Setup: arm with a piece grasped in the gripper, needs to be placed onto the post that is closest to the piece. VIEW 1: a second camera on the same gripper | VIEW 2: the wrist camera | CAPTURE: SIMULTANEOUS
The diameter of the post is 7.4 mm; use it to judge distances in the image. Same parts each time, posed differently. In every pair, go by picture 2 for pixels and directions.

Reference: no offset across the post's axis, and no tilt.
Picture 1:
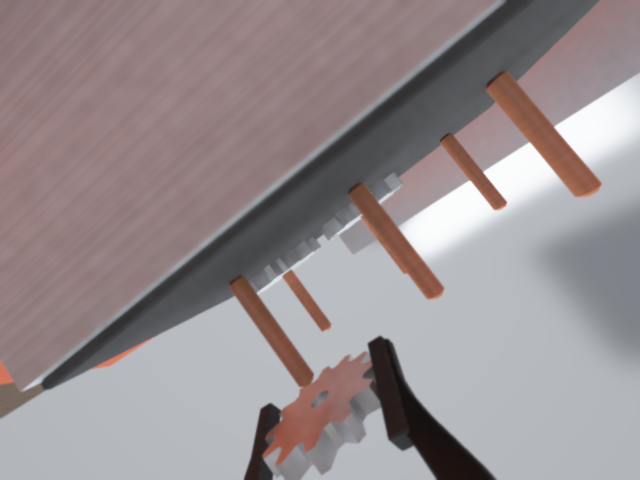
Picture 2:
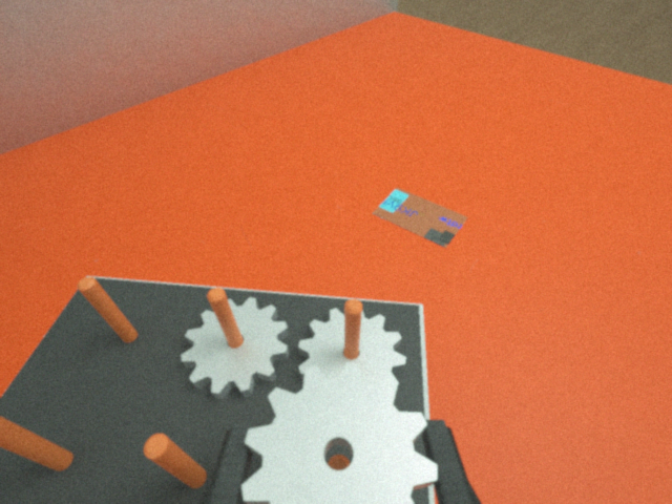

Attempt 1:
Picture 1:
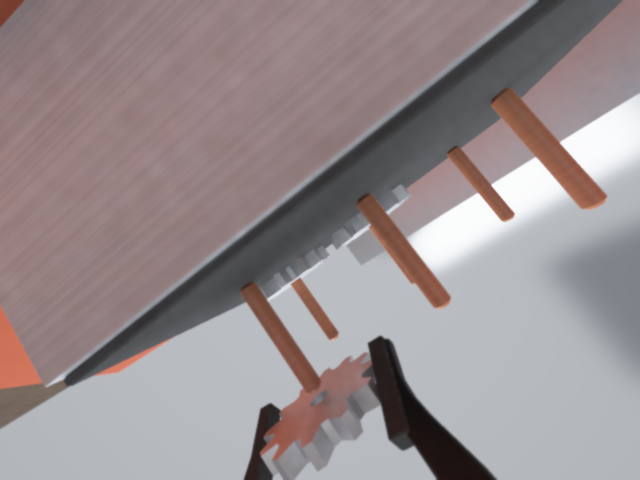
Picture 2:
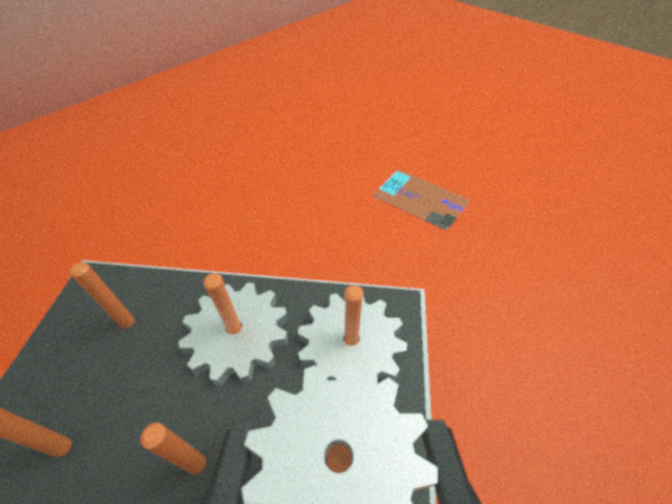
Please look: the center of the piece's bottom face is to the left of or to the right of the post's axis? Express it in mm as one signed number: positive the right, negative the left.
-0.1

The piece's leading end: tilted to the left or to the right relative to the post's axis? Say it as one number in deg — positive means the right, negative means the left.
0
